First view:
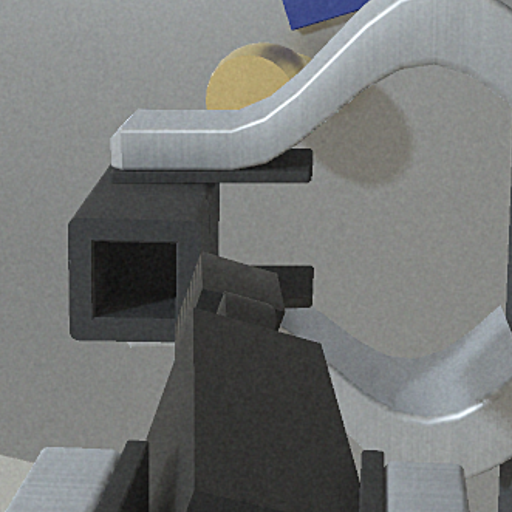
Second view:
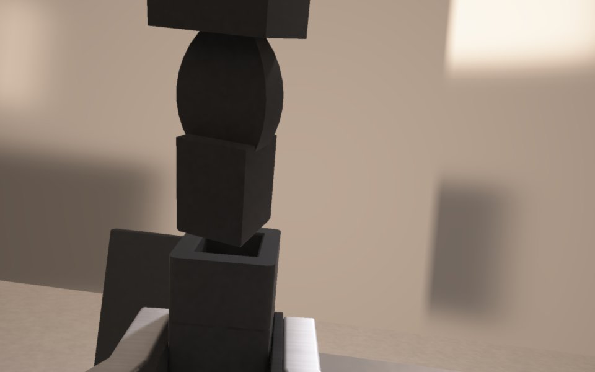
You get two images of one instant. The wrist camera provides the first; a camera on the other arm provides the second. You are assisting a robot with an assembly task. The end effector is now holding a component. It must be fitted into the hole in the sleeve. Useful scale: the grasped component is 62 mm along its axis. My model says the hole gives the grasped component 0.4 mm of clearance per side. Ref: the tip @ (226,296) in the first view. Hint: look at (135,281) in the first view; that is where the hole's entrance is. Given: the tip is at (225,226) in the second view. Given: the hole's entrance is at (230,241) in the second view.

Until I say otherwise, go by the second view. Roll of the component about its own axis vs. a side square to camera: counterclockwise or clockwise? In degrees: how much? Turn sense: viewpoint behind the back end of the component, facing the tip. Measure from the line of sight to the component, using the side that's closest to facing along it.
Clockwise, 27°
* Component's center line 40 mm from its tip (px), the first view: (239,452)
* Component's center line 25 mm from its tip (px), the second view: (232,50)
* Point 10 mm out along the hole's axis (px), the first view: (122,309)
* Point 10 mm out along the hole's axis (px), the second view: (233,188)
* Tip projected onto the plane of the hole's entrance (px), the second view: (223,273)
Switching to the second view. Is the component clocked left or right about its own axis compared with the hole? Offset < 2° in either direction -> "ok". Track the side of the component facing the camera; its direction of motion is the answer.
Left
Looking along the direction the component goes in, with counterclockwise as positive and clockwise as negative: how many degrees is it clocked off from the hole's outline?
-18°
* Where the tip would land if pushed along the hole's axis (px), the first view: (230,275)
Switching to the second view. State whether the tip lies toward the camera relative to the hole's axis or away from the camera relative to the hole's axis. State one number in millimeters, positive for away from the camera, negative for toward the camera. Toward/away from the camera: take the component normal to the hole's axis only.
-12.8
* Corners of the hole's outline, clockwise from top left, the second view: (207,228), (263,233), (256,256), (193,250)
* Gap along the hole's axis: 7.6 mm
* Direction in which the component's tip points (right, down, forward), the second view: [-0.09, 0.94, 0.34]
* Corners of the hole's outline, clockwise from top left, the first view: (93,242), (176,244), (175,319), (94,318)
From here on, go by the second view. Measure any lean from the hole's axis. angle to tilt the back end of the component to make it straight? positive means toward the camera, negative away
-6°
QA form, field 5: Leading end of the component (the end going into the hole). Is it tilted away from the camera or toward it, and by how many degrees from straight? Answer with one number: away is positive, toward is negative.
6°
